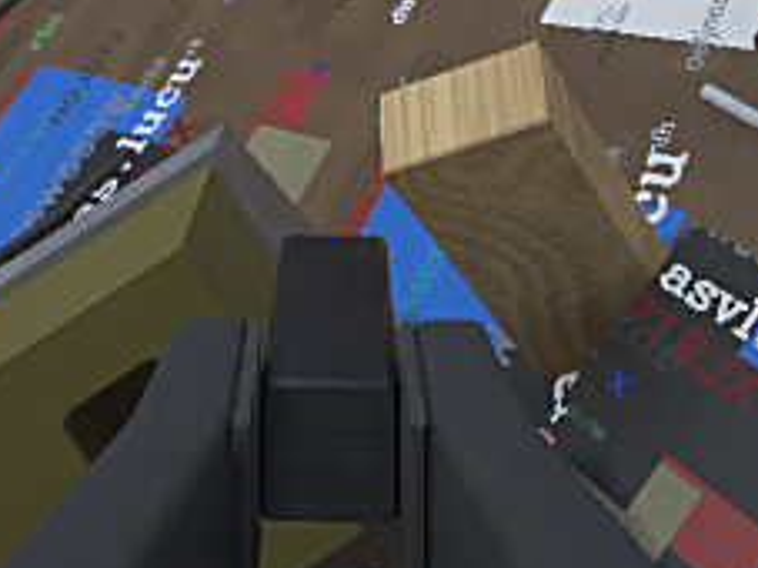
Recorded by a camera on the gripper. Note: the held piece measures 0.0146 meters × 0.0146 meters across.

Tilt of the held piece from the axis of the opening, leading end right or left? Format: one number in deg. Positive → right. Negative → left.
0.0
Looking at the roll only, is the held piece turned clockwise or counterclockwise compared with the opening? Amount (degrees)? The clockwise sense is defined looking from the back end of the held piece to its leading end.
32.9° clockwise
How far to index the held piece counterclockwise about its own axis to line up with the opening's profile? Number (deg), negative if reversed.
32.9
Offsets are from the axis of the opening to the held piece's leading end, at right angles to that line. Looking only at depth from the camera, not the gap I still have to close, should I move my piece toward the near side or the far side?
Toward the far side.
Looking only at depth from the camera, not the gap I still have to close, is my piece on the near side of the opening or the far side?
It's on the near side.
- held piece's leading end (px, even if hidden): (334, 286)
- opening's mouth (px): (143, 438)
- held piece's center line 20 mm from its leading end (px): (332, 349)
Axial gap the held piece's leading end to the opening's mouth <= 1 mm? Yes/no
yes
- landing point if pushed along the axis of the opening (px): (334, 286)
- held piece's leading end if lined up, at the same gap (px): (143, 439)
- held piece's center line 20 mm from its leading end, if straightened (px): (332, 349)
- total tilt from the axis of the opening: 0.0°
